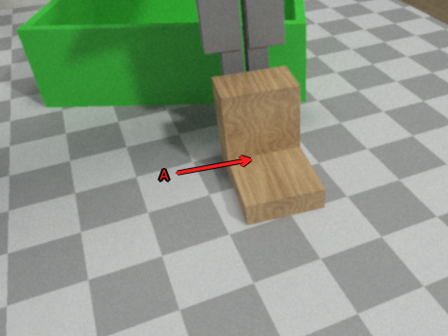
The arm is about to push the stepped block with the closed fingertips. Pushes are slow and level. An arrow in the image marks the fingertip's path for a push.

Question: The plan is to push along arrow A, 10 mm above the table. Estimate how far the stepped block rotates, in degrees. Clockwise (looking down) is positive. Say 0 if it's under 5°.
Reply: 0
